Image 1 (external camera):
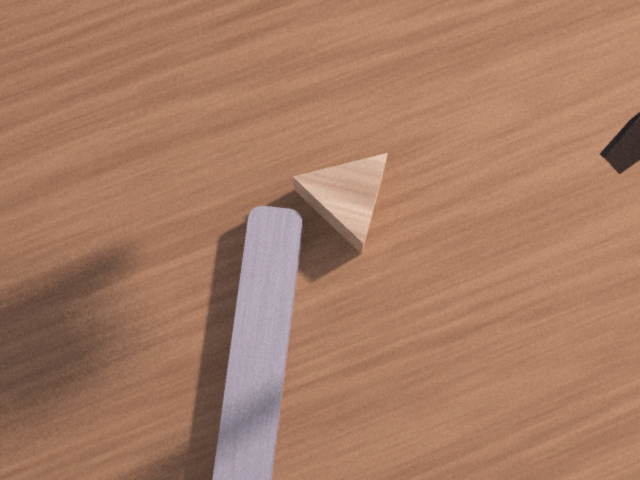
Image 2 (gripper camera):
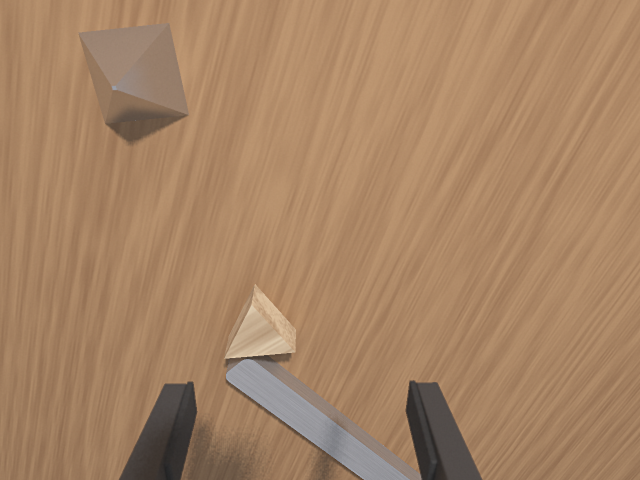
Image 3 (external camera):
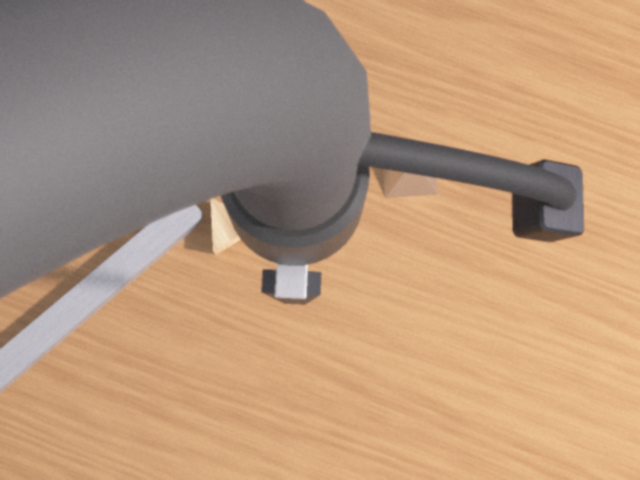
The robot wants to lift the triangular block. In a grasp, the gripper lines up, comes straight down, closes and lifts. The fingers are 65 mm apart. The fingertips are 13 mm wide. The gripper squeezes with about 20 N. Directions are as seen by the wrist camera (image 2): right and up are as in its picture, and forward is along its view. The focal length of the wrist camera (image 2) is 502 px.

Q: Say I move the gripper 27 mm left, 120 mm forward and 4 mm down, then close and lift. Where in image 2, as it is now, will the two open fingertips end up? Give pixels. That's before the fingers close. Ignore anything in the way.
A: (199, 334) and (319, 334)

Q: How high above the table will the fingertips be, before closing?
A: 6 mm

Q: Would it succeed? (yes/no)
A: yes

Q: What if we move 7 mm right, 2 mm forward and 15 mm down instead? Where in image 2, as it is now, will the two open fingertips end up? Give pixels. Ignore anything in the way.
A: (219, 443) and (427, 441)

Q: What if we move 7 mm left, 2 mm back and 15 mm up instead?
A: (171, 348) and (385, 348)

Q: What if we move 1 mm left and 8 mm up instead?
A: (191, 371) and (402, 370)

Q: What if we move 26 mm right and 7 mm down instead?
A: (282, 418) and (492, 416)
